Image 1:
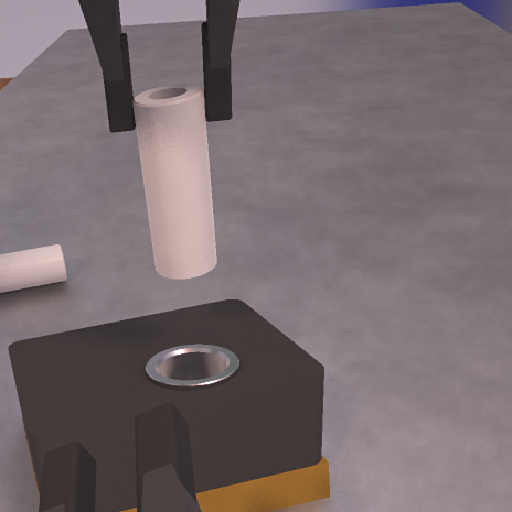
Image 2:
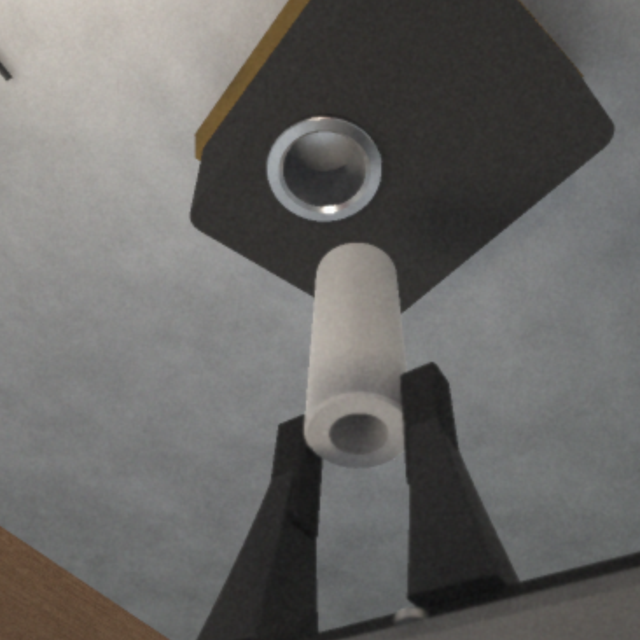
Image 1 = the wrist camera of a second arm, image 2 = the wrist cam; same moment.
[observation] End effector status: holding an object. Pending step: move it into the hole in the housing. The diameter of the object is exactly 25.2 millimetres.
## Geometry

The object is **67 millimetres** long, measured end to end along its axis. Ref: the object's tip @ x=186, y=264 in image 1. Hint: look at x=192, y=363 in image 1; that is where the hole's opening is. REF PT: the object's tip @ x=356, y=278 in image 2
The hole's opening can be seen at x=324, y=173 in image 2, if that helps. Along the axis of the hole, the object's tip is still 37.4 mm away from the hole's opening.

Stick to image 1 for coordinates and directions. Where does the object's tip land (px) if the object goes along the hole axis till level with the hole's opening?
x=191, y=346
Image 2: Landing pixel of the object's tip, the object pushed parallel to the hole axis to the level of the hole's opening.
x=350, y=209
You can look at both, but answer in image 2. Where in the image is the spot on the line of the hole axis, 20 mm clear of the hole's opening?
x=326, y=208
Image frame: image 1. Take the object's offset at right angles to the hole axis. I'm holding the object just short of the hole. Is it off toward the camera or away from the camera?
It's off away from the camera.
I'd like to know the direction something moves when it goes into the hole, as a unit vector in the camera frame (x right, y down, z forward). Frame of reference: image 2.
[-0.06, -0.75, 0.66]
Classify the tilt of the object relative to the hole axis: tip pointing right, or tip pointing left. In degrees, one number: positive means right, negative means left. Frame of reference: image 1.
2.0
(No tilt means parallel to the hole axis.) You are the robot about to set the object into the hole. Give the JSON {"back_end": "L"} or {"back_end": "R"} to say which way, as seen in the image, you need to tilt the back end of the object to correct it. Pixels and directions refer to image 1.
{"back_end": "R"}
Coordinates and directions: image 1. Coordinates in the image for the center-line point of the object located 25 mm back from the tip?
x=179, y=206
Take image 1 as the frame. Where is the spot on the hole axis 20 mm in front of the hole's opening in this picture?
x=188, y=318
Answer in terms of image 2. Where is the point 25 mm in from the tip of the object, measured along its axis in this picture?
x=357, y=326
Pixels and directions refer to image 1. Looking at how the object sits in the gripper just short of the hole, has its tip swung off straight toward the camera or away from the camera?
Its tip has swung 8.9° away from the camera.
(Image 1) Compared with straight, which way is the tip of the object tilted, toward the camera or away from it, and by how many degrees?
Away from the camera, 8.9°
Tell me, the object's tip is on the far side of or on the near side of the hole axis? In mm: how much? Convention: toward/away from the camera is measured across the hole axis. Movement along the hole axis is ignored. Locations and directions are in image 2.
15 mm to the far side
